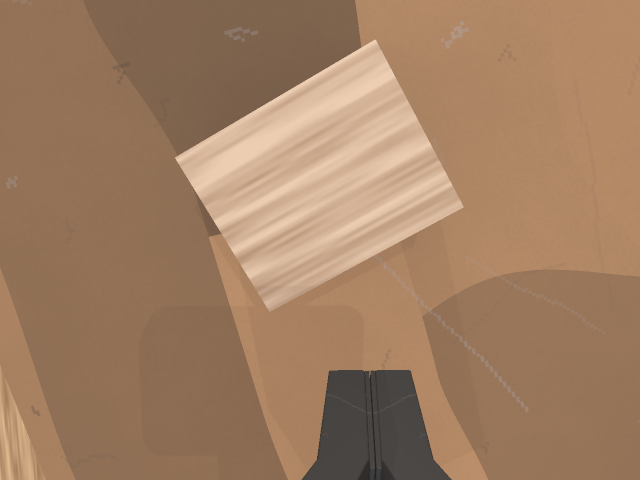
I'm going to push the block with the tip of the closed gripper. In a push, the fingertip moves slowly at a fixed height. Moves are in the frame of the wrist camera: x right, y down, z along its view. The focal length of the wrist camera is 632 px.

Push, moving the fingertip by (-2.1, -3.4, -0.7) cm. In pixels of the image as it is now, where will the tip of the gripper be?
(260, 222)

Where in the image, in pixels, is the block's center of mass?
(321, 170)

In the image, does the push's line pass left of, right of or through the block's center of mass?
Left of it

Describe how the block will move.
It slides, and turns clockwise by about 35° (seen from above).
